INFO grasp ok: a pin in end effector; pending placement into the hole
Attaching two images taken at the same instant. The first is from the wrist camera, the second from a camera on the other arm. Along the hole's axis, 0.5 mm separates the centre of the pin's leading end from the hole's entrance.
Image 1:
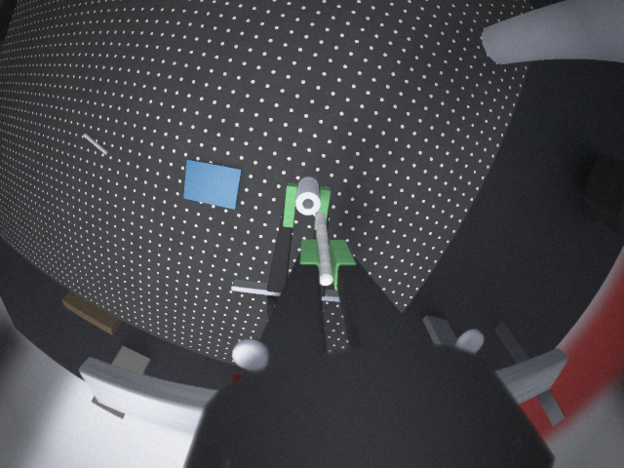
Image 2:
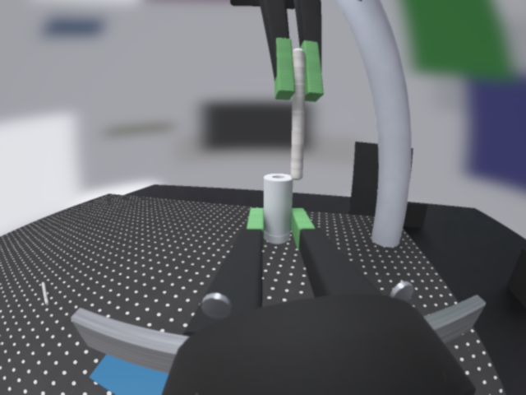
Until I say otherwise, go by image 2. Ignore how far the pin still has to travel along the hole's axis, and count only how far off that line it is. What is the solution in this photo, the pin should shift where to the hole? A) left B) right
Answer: A

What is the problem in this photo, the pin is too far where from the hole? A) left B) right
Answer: B

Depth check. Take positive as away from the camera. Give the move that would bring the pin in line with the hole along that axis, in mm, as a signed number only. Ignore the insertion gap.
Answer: +6.7

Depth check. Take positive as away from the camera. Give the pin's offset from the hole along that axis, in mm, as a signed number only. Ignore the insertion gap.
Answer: -6.7

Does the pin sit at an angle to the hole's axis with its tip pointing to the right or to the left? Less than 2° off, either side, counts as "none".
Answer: none

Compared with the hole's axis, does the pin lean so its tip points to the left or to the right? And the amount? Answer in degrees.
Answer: 0°
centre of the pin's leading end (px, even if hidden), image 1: x=320, y=215
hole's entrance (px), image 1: x=308, y=204
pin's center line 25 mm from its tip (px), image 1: x=321, y=231
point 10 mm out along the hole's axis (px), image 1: x=308, y=209
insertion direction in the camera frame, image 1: [-0.01, -0.49, 0.87]
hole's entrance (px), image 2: x=278, y=176
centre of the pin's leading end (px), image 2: x=296, y=179
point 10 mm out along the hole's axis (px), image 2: x=278, y=160
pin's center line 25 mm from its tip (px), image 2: x=298, y=135
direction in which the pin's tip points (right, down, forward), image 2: [0.00, 0.94, 0.34]
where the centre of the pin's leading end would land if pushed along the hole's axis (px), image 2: x=296, y=180
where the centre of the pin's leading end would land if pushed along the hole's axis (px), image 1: x=320, y=215
